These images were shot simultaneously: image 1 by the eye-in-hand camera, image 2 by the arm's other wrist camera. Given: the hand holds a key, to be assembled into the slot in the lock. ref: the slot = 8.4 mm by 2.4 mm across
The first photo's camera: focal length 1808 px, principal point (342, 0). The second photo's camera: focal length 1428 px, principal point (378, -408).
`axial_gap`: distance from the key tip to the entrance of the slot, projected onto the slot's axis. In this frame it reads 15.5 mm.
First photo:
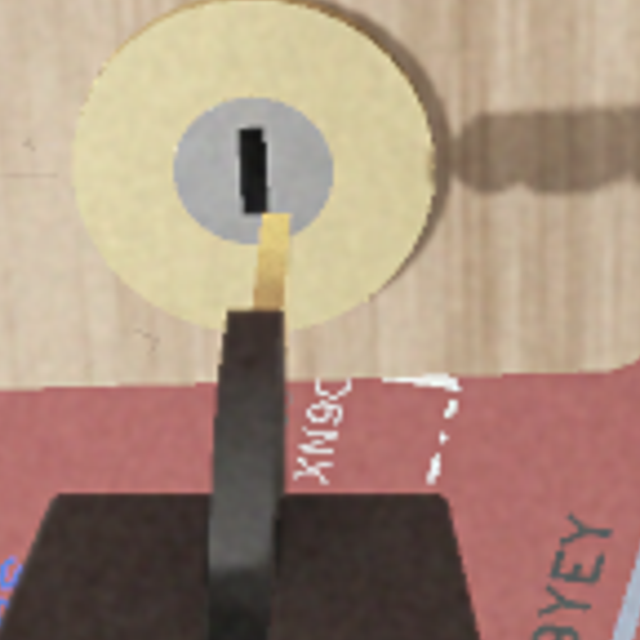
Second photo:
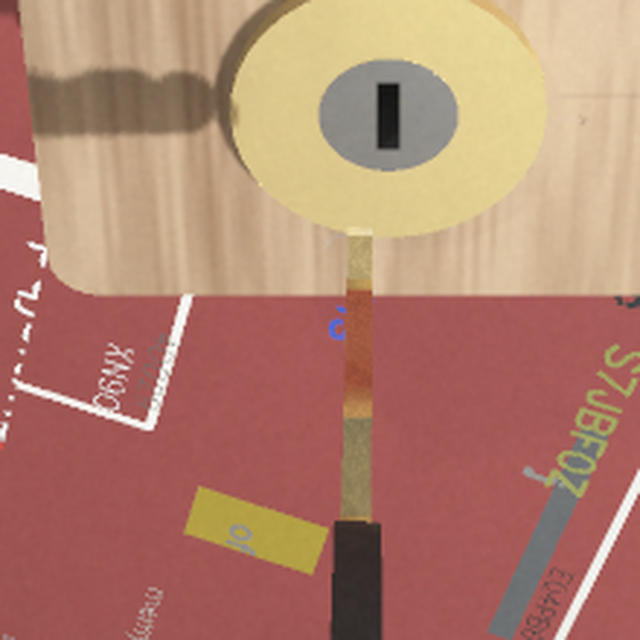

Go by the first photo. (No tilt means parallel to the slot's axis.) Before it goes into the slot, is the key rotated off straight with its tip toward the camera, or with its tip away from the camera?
It's rotated with its tip away from the camera.
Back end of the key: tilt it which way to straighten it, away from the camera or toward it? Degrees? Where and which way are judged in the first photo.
Away from the camera, 2°
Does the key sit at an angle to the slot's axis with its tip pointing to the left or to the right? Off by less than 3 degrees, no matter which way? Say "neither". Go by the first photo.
neither
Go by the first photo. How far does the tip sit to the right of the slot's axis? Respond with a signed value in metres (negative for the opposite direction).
0.0027
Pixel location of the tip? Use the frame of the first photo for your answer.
(278, 247)
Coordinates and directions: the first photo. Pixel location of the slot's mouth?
(253, 171)
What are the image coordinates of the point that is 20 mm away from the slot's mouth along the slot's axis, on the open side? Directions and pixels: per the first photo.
(241, 274)
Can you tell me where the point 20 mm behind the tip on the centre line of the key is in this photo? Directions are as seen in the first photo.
(268, 364)
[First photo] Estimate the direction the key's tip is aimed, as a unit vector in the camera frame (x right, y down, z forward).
[0.00, -0.27, 0.96]
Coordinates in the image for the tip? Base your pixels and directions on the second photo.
(359, 237)
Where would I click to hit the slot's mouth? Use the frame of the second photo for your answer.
(388, 115)
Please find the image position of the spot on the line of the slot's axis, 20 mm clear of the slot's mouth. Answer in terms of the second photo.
(390, 276)
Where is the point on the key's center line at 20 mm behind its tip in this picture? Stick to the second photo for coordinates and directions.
(356, 446)
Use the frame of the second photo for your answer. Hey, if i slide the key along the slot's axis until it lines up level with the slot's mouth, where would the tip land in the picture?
(361, 116)
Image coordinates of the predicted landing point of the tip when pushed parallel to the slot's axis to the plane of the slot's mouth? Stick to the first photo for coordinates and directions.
(284, 169)
